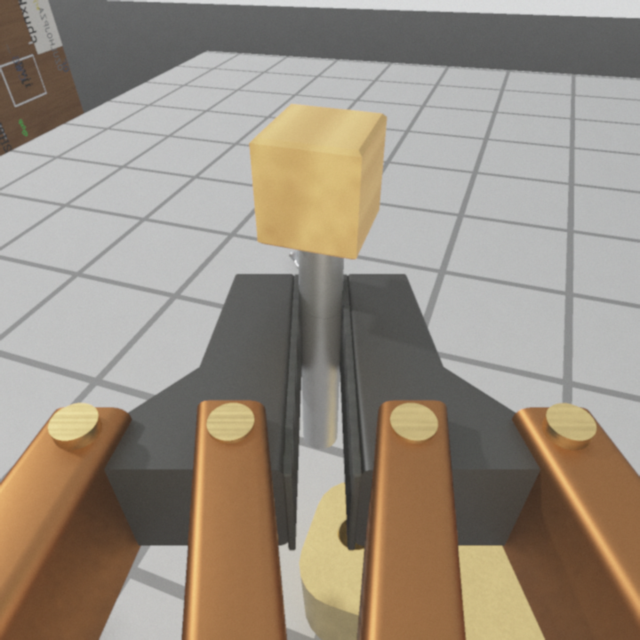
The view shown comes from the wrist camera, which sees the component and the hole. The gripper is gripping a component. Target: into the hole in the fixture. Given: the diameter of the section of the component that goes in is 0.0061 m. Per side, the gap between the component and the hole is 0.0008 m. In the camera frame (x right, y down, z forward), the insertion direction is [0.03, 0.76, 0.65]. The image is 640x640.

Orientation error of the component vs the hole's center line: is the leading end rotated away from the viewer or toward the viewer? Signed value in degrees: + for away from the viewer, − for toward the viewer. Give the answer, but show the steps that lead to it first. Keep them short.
If it were straight, the component would be seen about 37° from end-on
It's seen about 37° from end-on
Its rear end leans 37 - 37 = 0°
Answer: 0
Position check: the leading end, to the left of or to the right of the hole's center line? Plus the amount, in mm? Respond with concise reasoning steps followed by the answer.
Leading end at (320, 434), hole at (355, 532)
Gap along the axis ≈ 38.7 mm
Pushed straight in, it lands at (325, 540)
Its miss has a component of 30.0 px to the left
Scale that way ≈ 4.41 px/mm
Offset = 30.0 / 4.41 = 6.8 mm
Answer: 6.8 mm left
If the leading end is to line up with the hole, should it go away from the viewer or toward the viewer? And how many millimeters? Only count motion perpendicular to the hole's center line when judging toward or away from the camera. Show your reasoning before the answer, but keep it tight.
Leading end at (320, 434), hole at (355, 532)
Gap along the axis ≈ 38.7 mm
Pushed straight in, it lands at (325, 540)
Its miss has a component of 8.8 px toward the viewer
Scale that way ≈ 4.25 px/mm
Offset = 8.8 / 4.25 = 2.1 mm
Answer: 2.1 mm away
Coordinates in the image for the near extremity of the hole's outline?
(356, 548)
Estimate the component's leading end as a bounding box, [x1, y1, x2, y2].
[303, 421, 337, 448]
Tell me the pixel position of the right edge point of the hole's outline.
(372, 532)
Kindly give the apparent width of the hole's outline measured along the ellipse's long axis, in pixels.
34
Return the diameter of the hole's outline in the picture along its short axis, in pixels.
32
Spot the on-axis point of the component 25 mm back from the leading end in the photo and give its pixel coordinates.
(320, 329)
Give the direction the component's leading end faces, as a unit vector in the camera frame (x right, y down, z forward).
[0.00, 0.77, 0.64]
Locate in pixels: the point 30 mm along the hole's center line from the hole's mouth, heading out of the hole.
(357, 454)
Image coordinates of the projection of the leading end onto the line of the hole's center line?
(358, 425)
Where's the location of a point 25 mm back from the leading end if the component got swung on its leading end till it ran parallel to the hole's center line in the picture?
(315, 329)
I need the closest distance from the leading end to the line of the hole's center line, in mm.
7.1
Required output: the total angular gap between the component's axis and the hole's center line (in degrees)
2
